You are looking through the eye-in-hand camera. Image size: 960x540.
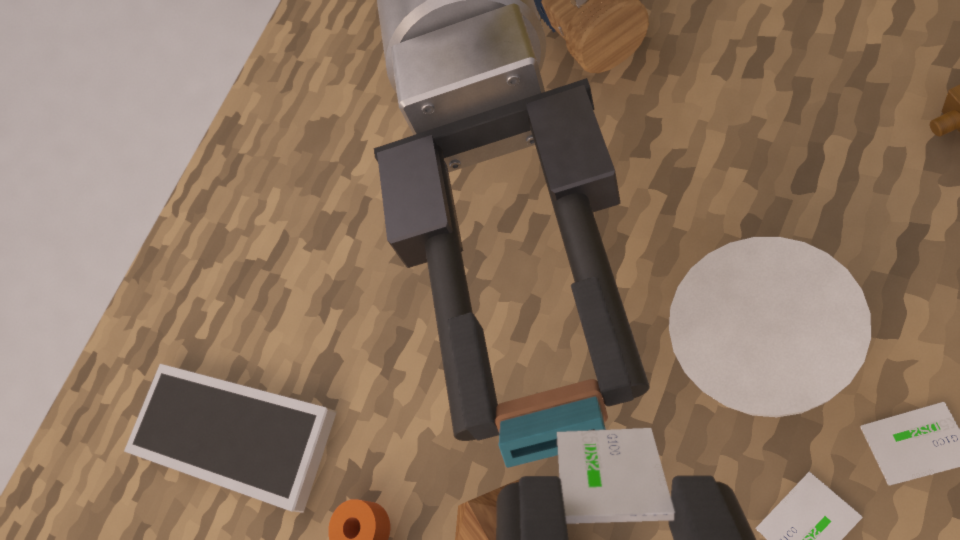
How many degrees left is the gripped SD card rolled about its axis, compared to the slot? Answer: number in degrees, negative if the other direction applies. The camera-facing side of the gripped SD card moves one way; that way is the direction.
-12

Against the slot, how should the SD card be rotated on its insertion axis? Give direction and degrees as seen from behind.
Anticlockwise 12°

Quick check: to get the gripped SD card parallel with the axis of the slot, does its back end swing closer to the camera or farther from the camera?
closer

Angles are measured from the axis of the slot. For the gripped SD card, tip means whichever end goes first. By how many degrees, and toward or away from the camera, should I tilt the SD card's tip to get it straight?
6 degrees, away from the camera.

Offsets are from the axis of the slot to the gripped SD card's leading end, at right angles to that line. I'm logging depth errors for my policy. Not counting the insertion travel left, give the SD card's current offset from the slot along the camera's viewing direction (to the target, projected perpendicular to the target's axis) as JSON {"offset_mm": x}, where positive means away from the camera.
{"offset_mm": -7.7}

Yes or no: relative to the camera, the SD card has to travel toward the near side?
No

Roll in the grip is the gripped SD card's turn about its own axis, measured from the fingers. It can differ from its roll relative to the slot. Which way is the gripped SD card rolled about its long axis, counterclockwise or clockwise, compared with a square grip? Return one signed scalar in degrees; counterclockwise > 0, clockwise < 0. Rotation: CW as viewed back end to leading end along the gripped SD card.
4

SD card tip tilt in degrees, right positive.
2

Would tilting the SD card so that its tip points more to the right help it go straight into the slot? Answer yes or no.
no

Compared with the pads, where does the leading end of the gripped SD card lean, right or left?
right

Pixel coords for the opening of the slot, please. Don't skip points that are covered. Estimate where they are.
[553, 443]

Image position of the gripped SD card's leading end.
[603, 433]

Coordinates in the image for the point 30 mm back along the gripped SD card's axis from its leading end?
[616, 512]

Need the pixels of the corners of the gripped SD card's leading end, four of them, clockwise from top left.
[556, 431], [651, 427], [651, 434], [557, 438]

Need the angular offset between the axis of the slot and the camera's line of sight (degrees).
29 degrees

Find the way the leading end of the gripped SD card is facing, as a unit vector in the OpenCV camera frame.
[0.07, -0.36, 0.93]

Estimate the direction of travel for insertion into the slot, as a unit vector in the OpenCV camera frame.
[0.06, -0.26, 0.96]

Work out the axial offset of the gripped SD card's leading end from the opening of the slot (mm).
11.4 mm

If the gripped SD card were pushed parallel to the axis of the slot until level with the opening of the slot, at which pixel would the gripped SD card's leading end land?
[599, 412]

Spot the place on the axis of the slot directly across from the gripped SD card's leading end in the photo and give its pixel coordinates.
[554, 465]

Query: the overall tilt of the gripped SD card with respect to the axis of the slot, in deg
6 degrees
